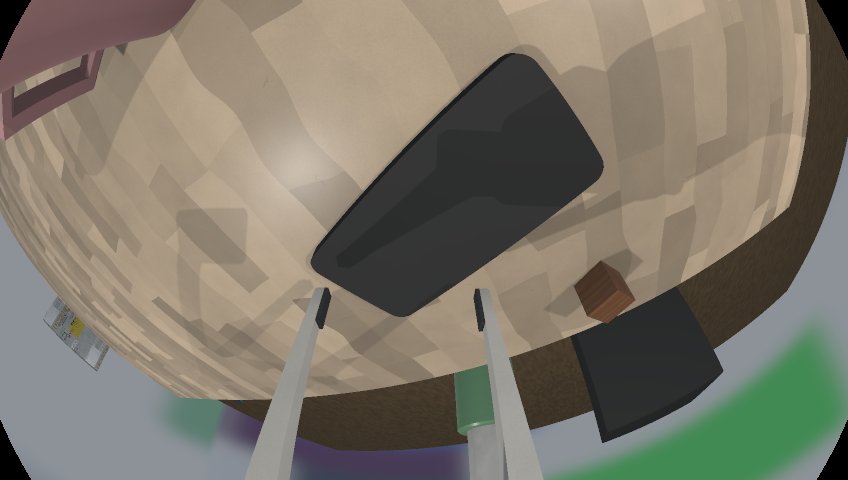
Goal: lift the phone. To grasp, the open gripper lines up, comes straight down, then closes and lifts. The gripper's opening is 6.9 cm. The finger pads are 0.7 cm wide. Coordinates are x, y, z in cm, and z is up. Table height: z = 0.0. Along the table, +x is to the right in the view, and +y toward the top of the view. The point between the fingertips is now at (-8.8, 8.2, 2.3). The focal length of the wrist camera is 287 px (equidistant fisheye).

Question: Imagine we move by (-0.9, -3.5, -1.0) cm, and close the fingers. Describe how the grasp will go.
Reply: The fingers miss it, and close on air.

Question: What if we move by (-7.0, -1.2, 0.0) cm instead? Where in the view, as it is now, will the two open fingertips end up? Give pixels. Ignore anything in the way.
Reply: (227, 298) and (333, 307)

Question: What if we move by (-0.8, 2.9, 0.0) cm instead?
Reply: (299, 245) and (463, 246)

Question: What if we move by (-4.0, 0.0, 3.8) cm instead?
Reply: (234, 349) and (382, 367)

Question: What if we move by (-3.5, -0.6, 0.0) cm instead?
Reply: (273, 296) and (401, 302)

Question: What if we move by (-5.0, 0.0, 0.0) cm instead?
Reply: (246, 286) and (368, 293)

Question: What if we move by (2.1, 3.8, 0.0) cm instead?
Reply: (360, 227) and (535, 228)

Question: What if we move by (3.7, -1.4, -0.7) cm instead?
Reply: (407, 300) and (533, 297)
